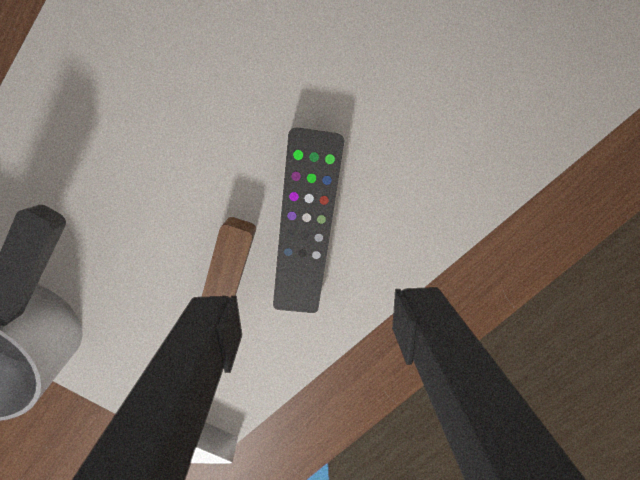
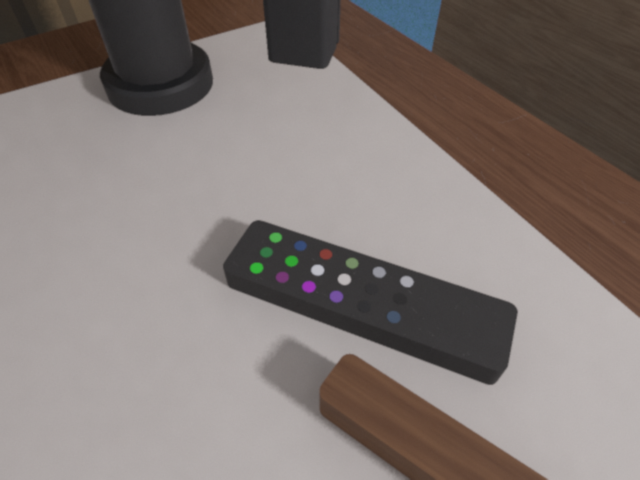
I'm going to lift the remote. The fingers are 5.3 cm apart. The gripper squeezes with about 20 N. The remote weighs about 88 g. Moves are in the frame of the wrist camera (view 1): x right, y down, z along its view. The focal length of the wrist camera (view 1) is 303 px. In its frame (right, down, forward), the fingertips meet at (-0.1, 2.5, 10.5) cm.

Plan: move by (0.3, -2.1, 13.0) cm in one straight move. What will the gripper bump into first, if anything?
Nothing

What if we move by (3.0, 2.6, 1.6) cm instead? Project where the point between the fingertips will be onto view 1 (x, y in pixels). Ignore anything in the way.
(393, 367)

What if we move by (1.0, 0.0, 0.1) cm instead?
(346, 311)

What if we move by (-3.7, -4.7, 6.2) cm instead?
(250, 199)

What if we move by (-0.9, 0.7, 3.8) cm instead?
(299, 307)
